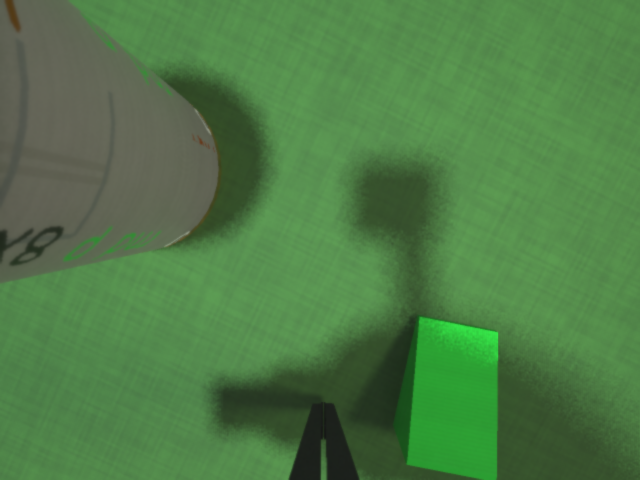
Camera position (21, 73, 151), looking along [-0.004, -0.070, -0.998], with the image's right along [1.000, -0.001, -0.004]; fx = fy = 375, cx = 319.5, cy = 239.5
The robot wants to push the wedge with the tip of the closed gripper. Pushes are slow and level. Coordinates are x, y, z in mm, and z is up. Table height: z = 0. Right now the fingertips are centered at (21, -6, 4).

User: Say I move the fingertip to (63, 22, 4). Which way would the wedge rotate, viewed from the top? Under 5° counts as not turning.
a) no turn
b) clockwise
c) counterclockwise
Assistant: b
